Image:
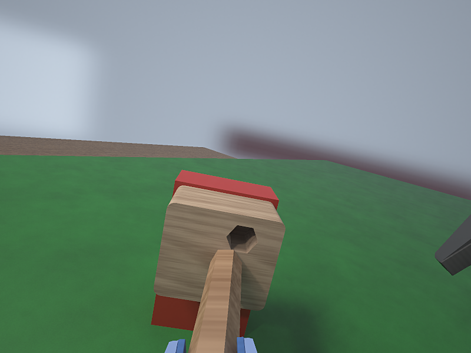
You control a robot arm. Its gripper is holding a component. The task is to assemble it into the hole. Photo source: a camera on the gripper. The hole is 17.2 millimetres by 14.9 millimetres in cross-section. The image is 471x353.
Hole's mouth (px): (242, 239)
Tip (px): (226, 262)
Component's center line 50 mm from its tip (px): (216, 332)

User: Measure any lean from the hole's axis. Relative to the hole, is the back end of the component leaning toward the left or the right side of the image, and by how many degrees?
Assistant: Toward the left side, 5 degrees

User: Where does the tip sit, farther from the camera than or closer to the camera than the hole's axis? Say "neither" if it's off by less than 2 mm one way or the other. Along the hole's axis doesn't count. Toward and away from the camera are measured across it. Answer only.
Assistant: Farther

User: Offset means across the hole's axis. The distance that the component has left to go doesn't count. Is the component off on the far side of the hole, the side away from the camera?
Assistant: Yes

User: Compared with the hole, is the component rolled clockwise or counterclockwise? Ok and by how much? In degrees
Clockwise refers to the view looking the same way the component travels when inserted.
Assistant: Counterclockwise, 13 deg

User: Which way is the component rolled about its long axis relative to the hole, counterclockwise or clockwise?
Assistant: Counterclockwise
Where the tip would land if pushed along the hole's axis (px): (226, 261)
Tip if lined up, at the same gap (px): (242, 240)
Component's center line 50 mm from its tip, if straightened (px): (228, 334)
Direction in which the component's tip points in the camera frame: [0.05, -0.22, 0.97]
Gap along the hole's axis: 0.9 mm

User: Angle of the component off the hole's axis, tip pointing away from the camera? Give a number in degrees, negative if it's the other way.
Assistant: +1
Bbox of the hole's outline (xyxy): [226, 225, 257, 253]
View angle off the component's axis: 29 deg
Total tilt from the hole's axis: 5 deg
